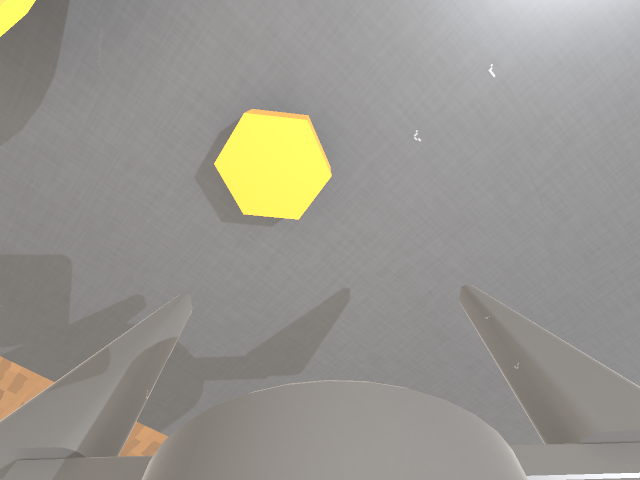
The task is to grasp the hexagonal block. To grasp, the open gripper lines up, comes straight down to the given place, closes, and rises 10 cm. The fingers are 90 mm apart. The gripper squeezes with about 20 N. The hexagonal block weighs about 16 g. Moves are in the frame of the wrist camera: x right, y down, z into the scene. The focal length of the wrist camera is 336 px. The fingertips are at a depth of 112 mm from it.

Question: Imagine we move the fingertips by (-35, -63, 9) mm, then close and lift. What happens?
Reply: A finger catches its edge, and pushes it aside.
